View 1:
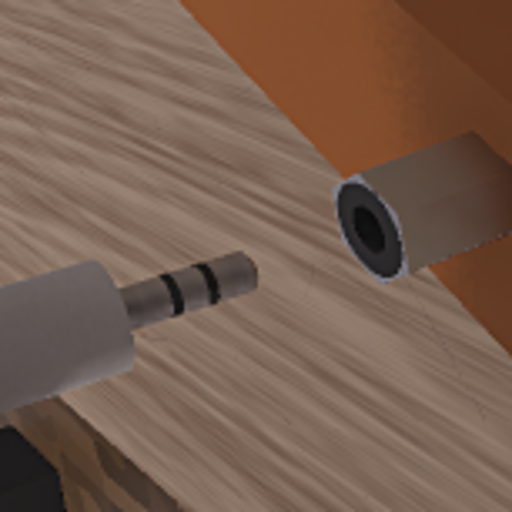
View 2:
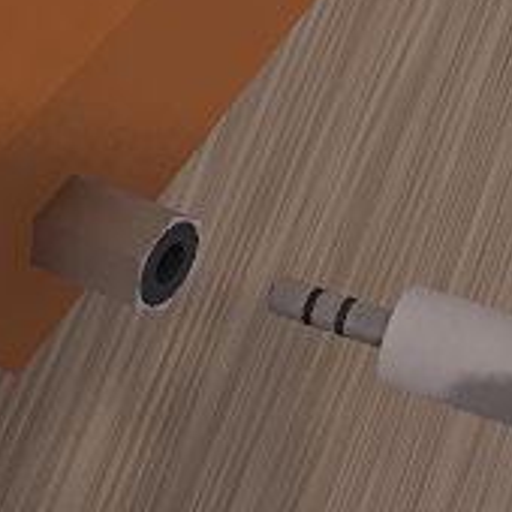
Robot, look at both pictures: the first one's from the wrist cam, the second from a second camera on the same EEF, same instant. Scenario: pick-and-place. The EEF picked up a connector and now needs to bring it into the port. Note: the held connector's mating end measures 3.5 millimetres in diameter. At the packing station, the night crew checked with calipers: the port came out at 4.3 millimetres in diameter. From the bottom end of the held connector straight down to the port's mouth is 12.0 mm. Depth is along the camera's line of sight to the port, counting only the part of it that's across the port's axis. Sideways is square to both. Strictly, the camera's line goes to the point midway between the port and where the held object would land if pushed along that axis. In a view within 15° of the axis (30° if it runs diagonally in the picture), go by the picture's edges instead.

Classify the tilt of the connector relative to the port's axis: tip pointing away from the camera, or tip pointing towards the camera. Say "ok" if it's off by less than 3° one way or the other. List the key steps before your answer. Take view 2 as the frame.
Tip at (274, 293)
20 mm back along its center line: (459, 352)
If it were straight, that would be at (454, 365)
The difference has a component of 1.3 px away from the camera
At about 3.43 px/mm, that's 1.3 / 3.43 = 0.4 mm
Its back end leans asin(0.4 / 20) = 1° that way, so its tip points towards the camera
=> ok
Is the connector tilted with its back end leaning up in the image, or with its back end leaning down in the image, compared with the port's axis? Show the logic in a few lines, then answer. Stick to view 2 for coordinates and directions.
Tip at (274, 293)
20 mm back along its center line: (459, 352)
If it were straight, that would be at (454, 365)
The difference has a component of 13.8 px up in the image
At about 11.73 px/mm, that's 13.8 / 11.73 = 1.2 mm
Its back end leans asin(1.2 / 20) = 3° that way, so its tip points down in the image
=> up
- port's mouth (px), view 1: (369, 229)
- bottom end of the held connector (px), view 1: (250, 269)
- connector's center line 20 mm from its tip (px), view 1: (44, 335)
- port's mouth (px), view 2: (169, 263)
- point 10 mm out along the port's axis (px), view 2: (252, 296)
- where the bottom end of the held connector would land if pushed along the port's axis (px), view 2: (173, 253)
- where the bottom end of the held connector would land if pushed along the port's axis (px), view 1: (362, 226)
